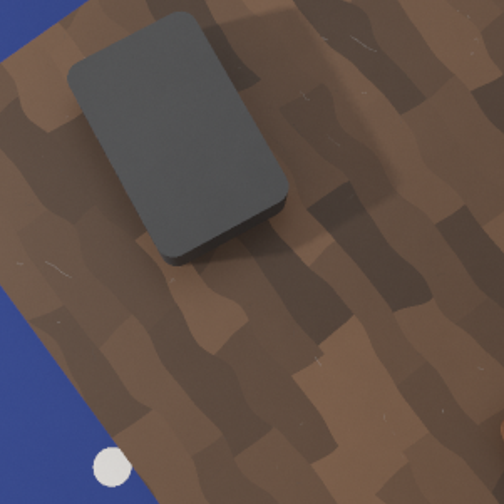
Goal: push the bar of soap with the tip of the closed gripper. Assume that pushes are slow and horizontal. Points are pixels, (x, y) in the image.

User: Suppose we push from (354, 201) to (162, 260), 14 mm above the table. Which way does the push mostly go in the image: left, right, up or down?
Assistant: left

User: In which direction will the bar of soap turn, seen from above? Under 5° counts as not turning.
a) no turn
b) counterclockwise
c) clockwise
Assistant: c
